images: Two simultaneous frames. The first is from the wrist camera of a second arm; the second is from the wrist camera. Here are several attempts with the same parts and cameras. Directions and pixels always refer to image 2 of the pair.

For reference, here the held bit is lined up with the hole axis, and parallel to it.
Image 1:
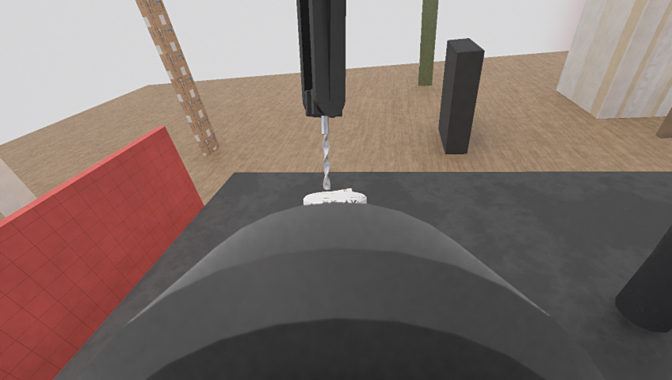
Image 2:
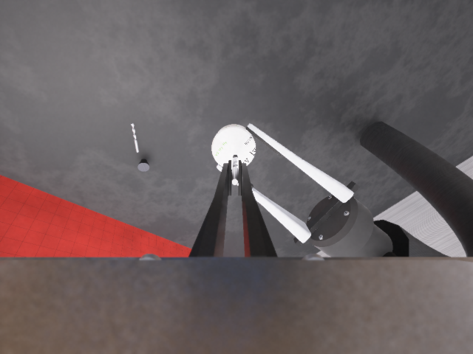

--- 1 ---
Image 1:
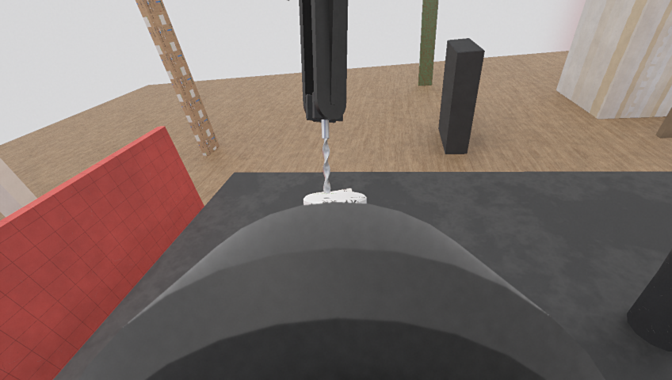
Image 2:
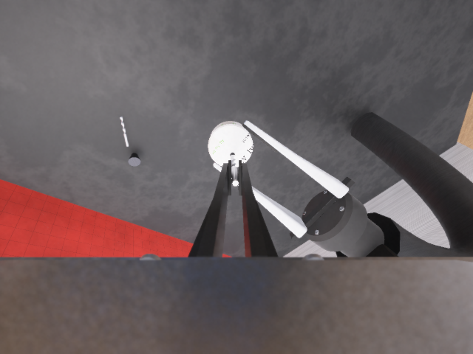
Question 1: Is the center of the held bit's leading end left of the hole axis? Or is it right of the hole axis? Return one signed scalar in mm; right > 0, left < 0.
0.1

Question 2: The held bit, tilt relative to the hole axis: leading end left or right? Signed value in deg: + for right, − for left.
0
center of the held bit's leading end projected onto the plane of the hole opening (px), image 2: x=232, y=155
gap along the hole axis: 3.0 mm

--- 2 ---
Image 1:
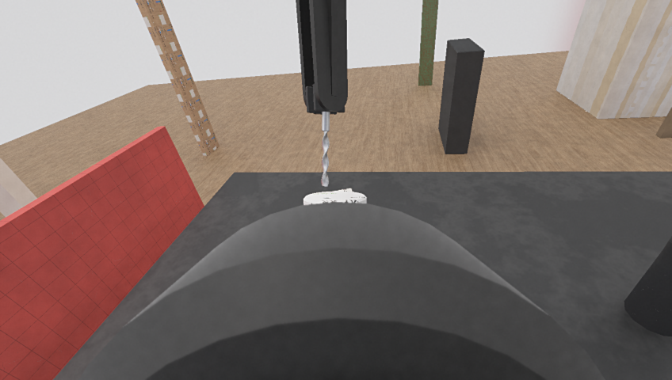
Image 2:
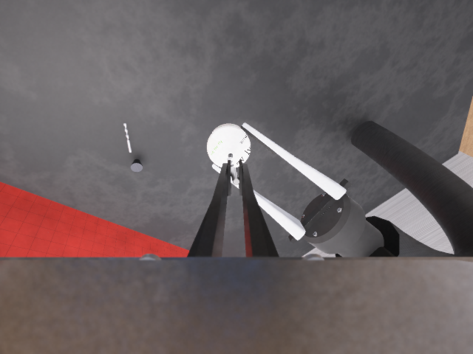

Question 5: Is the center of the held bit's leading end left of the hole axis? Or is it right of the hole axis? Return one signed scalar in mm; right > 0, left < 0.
-1.3

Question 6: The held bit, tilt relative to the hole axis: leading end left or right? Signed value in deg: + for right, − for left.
-4
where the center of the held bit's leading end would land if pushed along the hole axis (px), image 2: x=229, y=156
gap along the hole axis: 7.4 mm

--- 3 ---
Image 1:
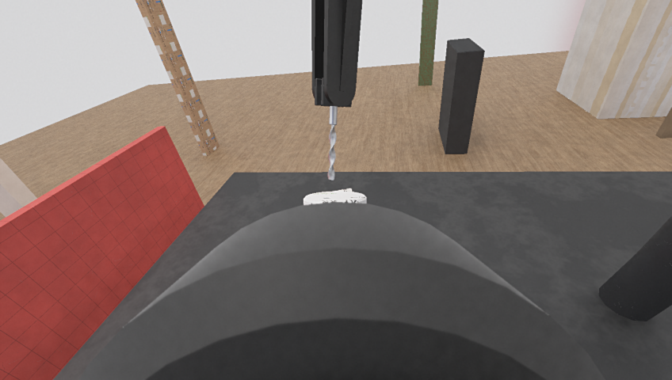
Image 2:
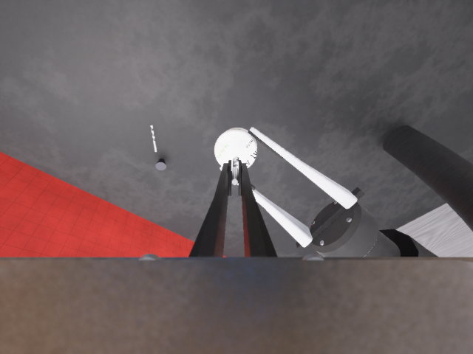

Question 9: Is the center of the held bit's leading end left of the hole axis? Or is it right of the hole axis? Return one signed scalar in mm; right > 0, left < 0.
-0.1

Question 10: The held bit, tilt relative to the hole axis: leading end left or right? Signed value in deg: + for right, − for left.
-6
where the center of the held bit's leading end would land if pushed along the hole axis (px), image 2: x=236, y=155
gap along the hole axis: 11.1 mm

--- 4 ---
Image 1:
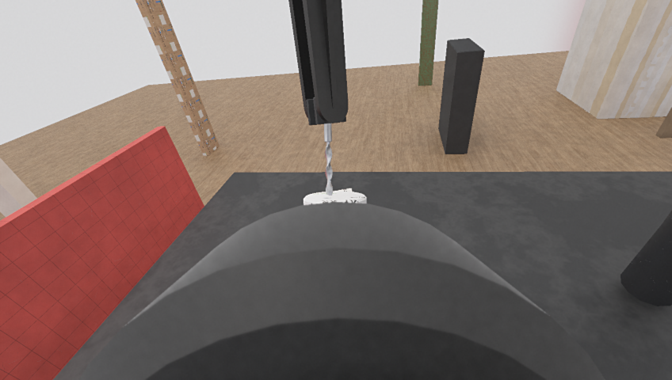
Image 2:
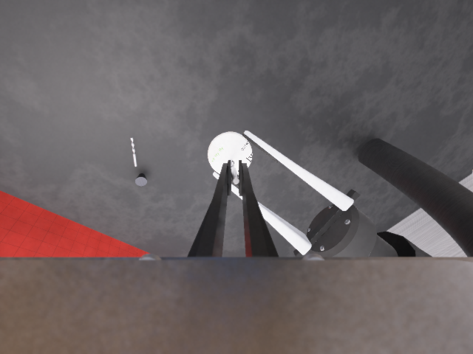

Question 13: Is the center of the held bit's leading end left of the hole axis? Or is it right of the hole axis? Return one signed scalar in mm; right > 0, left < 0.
-1.3

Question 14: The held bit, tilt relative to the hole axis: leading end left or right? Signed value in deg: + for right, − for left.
-5
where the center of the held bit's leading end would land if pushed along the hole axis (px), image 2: x=230, y=160
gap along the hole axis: 1.4 mm
